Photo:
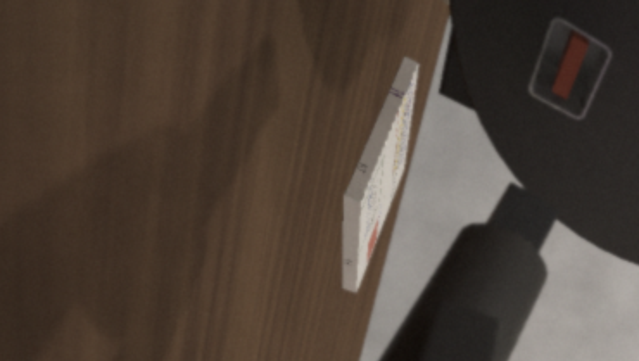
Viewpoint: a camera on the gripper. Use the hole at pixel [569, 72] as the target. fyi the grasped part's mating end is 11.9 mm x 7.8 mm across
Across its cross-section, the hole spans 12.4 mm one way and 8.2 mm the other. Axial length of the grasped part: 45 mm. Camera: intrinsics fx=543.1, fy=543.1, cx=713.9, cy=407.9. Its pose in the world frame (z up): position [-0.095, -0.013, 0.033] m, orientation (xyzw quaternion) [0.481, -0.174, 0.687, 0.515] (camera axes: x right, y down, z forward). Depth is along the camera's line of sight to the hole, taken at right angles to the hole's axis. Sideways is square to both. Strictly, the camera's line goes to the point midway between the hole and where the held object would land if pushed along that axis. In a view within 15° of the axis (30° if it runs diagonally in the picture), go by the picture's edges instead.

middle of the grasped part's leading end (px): (525, 220)
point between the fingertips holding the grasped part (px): (450, 356)
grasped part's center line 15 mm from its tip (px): (486, 290)
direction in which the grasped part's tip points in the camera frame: [0.18, -0.84, 0.52]
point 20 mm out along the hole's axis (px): (550, 158)
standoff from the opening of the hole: 0.0187 m
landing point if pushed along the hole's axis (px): (542, 142)
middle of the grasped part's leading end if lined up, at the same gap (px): (552, 152)
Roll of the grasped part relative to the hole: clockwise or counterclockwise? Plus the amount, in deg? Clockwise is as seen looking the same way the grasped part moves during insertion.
clockwise, 0.5°
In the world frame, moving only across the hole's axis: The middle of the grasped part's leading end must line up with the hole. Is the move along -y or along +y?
+y
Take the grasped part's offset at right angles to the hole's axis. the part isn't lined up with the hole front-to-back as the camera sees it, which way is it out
back, away from the camera
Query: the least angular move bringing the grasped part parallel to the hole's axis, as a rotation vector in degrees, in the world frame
[0, 10, -3]
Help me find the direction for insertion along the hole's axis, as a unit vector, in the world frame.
[1.00, 0.00, 0.00]
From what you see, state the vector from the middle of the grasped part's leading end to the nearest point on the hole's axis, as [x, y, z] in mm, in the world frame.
[0.0, 13.7, -0.3]
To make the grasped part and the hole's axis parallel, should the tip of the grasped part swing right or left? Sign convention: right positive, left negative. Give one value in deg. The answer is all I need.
-10.8
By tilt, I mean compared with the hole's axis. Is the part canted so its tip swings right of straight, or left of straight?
Right
